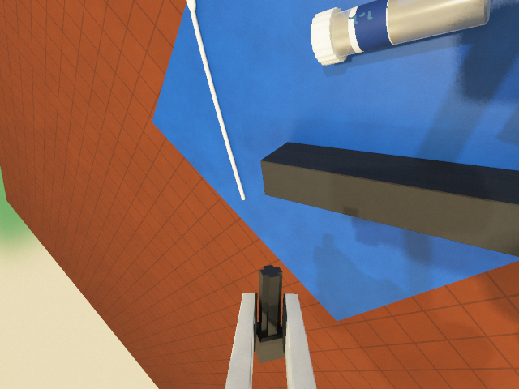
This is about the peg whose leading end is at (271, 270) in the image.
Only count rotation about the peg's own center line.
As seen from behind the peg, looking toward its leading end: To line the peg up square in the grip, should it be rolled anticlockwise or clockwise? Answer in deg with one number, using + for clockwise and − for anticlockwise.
-19

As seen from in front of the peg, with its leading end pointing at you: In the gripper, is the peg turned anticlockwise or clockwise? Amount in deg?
Anticlockwise, 19 degrees

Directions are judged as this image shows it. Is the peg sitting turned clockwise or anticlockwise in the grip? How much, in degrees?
Anticlockwise, 19 degrees
